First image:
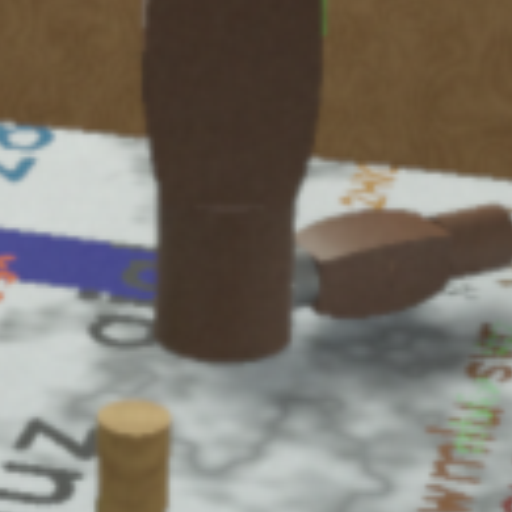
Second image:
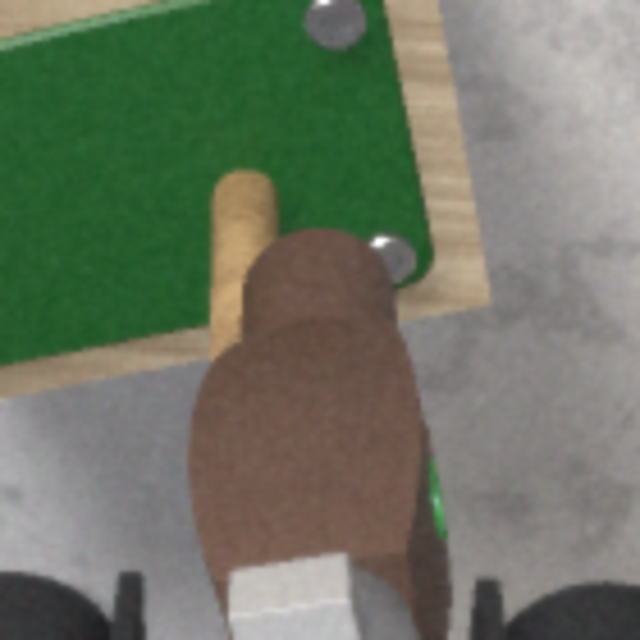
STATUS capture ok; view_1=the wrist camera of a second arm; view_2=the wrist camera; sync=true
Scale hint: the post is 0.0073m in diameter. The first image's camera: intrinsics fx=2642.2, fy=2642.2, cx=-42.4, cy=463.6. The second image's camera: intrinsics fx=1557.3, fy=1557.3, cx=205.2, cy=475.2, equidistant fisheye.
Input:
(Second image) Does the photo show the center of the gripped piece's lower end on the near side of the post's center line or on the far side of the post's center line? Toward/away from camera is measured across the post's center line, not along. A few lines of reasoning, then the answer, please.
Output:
The second image: leading end at (318, 294), post at (247, 363)
The first image: leading end at (222, 338), post at (134, 416)
Let g be the gap along the axis, d the offset away from the second image's camera, and s the offset to the right in the second image
s ≈ 6.9 mm
In the second image it looks -6.2 mm out along the axis: 0.58 g + 0.81 d - 0.03 s = -6.2
In the first image it looks 8.0 mm out along the axis: 0.88 g - 0.46 d - 0.08 s = 8.0
Solving: g = 4.3 mm, d = -10.4 mm
Answer: near side
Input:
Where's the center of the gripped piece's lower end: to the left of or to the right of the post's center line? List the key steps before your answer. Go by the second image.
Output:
Leading end at (318, 294), post at (247, 363)
Gap along the axis ≈ 4.3 mm
Pushed straight on, it lands at (316, 269)
Its miss has a component of 73.1 px right
Scale that way ≈ 10.64 px/mm
Offset = 73.1 / 10.64 = 6.9 mm
Answer: right
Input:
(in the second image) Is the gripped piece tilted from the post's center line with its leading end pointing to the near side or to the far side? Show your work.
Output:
If it were straight, the gripped piece would be seen about 33° from end-on
It's seen about 29° from end-on
Its back end leans 33 - 29 = 4° to the near side, so its leading end points to the far side
Answer: far side
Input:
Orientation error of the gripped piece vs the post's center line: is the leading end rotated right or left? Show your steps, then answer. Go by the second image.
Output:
Leading end at (318, 294)
30 mm back along its center line: (323, 493)
If it were straight, that would be at (335, 514)
The difference has a component of 11.3 px left
At about 13.47 px/mm, that's 11.3 / 13.47 = 0.8 mm
Its back end leans asin(0.8 / 30) = 2° that way, so its leading end points right
Answer: right
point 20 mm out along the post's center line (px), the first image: (140, 229)
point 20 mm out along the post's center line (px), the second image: (248, 499)
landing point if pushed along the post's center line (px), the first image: (220, 376)
